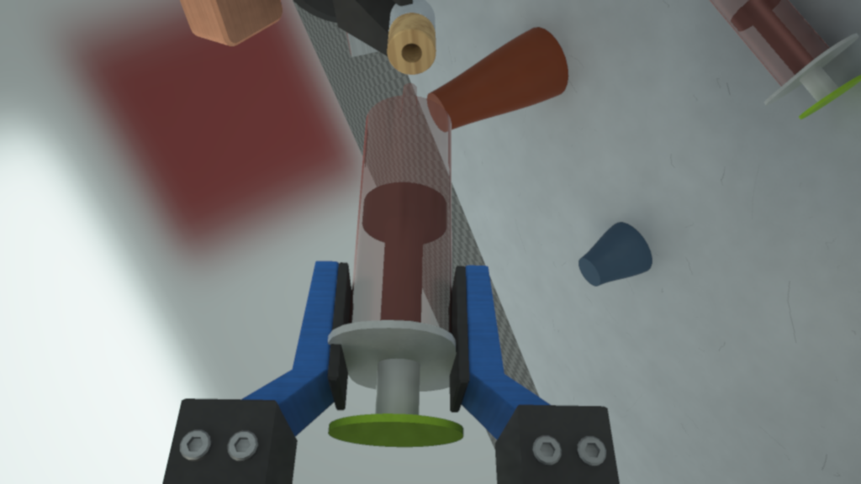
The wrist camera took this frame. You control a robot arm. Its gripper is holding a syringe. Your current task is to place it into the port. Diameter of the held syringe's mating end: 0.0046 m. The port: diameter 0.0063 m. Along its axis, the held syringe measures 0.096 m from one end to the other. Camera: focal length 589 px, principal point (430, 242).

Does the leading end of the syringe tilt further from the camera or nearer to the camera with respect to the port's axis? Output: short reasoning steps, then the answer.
Leading end at (410, 87)
50 mm back along its center line: (403, 241)
If it were straight, that would be at (406, 203)
The difference has a component of 44.6 px further from the camera
At about 3.11 px/mm, that's 44.6 / 3.11 = 14.3 mm
Its tail end leans asin(14.3 / 50) = 17° that way, so its leading end points nearer to the camera
So: nearer
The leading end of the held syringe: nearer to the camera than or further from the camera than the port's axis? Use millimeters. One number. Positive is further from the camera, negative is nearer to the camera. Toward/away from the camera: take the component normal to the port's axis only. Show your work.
Leading end at (410, 87), port at (411, 53)
Gap along the axis ≈ 16.7 mm
Pushed straight in, it lands at (411, 59)
Its miss has a component of 6.0 px further from the camera
Scale that way ≈ 3.06 px/mm
Offset = 6.0 / 3.06 = 2.0 mm
So: 2.0
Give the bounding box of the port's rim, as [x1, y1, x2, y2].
[401, 43, 422, 62]
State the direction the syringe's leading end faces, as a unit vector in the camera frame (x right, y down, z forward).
[0.01, -0.88, 0.48]
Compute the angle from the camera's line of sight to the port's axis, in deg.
27°
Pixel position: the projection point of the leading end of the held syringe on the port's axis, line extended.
(410, 81)
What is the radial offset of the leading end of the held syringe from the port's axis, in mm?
2.0 mm
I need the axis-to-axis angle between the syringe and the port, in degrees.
17°
